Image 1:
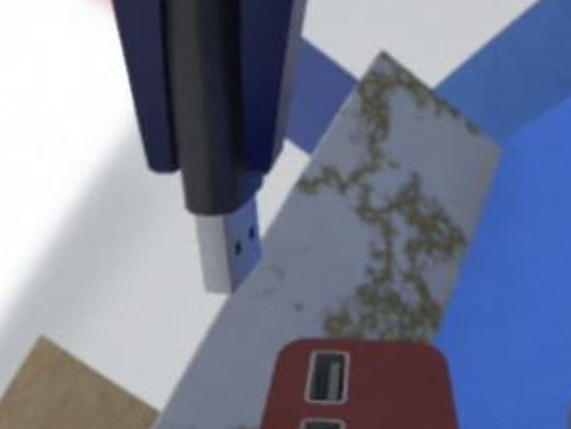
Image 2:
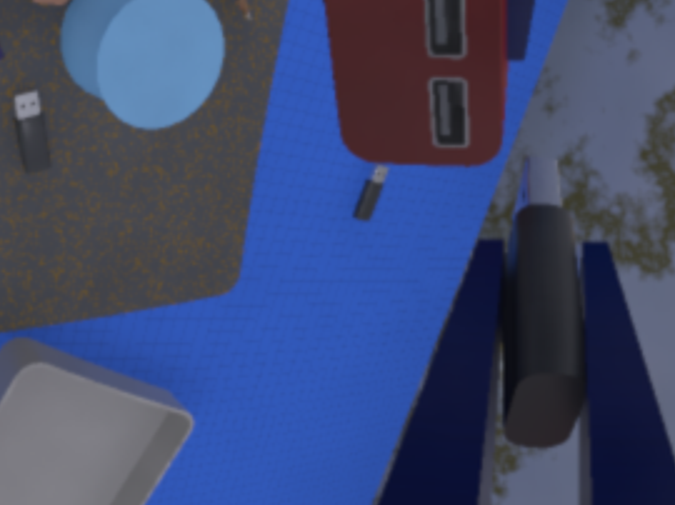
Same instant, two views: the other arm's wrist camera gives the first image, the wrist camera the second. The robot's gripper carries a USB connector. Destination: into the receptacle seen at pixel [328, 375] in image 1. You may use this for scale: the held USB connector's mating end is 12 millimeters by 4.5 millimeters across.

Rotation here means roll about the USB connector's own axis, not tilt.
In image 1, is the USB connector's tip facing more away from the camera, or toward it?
away
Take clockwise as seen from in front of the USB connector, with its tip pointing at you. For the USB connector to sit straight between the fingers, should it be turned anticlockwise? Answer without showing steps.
no
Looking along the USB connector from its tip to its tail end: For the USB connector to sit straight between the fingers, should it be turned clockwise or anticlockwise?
clockwise
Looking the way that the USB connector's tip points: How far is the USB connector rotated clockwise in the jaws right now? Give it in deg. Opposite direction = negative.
10
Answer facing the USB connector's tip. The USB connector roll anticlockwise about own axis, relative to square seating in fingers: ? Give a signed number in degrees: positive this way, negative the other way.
10
